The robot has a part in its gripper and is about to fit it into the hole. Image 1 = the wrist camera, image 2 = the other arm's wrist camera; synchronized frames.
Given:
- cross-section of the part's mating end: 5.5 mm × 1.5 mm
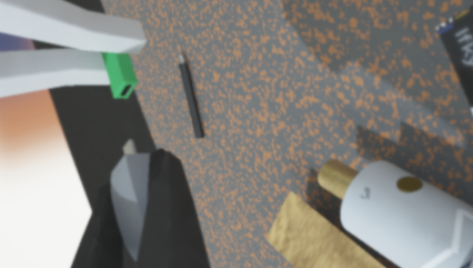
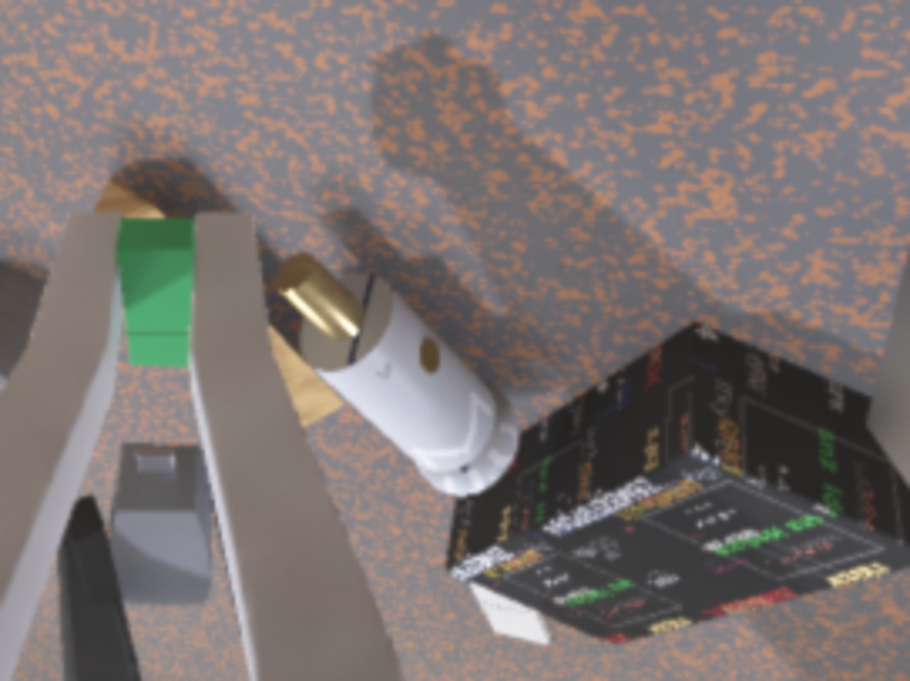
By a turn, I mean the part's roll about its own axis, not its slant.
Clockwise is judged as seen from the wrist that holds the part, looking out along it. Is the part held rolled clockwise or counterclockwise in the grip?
Counterclockwise
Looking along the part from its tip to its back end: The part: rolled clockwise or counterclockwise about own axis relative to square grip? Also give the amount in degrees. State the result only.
22.8° clockwise
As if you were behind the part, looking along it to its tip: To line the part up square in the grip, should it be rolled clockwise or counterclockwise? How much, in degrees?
22.8° clockwise
